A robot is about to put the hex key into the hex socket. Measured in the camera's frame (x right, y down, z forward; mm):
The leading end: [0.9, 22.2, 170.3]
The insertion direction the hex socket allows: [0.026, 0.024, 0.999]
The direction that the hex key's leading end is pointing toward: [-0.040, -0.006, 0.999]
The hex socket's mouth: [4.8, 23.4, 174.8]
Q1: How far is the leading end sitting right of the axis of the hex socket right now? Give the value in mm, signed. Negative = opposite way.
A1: -3.8

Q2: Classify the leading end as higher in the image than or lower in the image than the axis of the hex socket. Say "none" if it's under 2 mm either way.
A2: none

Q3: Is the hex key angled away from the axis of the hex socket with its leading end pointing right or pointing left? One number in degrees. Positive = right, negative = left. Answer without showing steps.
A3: -4

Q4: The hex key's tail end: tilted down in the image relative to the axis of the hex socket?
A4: Yes
